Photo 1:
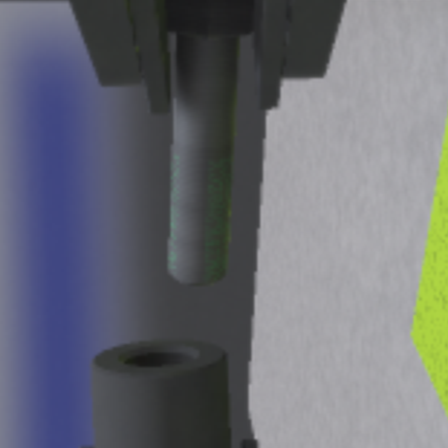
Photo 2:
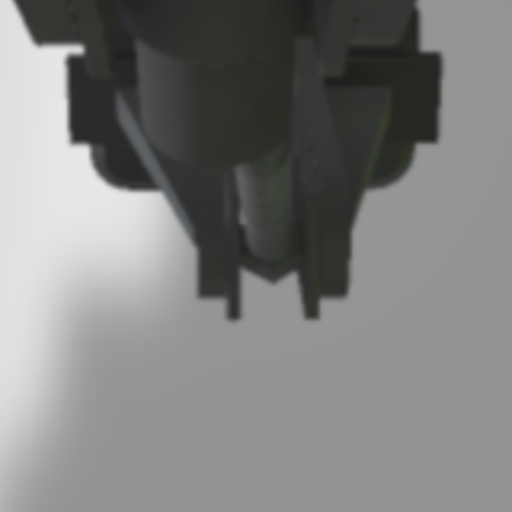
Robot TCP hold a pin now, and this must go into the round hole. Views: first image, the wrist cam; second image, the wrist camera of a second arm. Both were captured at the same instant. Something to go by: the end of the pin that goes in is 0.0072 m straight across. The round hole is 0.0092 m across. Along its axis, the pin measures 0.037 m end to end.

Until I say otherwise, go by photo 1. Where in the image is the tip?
(197, 275)
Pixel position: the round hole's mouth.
(159, 355)
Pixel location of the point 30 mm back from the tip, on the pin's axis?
(208, 38)
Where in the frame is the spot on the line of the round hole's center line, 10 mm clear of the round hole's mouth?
(155, 278)
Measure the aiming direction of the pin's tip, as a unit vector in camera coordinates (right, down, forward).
[-0.05, 0.94, 0.34]
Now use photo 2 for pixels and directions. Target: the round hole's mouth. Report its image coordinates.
(216, 116)
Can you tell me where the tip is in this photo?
(260, 148)
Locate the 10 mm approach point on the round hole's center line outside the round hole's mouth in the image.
(217, 175)
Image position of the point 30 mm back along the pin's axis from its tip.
(270, 236)
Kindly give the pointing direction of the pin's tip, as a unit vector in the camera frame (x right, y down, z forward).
[-0.08, -0.52, -0.85]
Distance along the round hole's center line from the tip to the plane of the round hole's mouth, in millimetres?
11.2 mm
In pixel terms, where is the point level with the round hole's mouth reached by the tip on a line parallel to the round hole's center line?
(262, 83)
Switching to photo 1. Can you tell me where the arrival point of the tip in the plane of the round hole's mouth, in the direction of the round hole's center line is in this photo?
(201, 365)
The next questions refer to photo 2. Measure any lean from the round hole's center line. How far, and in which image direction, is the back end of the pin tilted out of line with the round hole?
4.3° to the right
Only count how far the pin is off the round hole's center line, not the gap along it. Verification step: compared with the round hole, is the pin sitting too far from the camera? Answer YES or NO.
YES
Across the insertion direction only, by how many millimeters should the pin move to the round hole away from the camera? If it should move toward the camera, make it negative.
-6.1 mm
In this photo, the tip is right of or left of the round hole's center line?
Right
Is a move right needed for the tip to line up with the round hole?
No
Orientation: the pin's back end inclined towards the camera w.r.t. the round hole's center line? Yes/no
No
